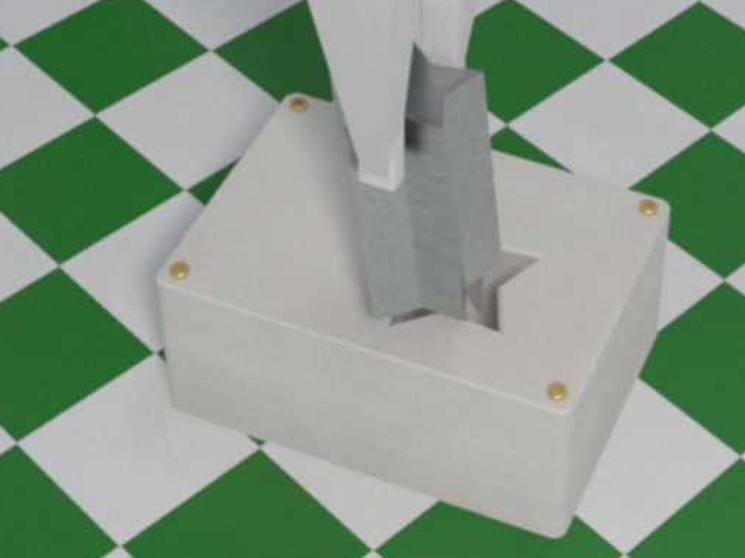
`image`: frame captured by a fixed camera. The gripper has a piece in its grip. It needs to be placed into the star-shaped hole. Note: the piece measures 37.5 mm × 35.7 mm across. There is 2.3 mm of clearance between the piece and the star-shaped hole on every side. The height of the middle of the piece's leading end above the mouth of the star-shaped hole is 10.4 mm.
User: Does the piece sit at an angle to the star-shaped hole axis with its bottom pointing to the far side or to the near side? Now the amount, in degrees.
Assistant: 5° to the near side
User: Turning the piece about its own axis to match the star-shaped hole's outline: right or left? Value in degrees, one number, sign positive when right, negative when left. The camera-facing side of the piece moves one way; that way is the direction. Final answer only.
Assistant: 1
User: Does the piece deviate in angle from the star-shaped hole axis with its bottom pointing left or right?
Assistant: right
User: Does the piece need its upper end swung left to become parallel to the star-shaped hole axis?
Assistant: no
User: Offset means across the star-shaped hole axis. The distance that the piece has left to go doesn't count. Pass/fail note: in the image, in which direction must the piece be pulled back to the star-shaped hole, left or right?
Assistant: Right
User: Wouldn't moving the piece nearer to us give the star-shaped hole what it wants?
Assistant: No
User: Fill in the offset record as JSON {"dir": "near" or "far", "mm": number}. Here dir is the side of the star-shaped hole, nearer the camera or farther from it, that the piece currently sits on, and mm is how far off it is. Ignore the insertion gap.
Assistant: {"dir": "near", "mm": 13.5}
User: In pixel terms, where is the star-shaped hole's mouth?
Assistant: [451, 270]
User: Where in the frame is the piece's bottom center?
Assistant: [427, 281]
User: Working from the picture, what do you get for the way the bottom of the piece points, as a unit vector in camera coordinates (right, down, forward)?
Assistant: [0.06, 0.81, 0.58]
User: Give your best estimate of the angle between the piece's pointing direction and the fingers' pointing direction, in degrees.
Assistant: 7
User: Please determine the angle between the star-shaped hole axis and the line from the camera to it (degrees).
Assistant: 43
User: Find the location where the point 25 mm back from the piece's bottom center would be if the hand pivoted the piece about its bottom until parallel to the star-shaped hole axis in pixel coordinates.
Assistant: [427, 212]
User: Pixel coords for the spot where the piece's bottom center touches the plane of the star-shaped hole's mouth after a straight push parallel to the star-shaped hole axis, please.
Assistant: [427, 309]
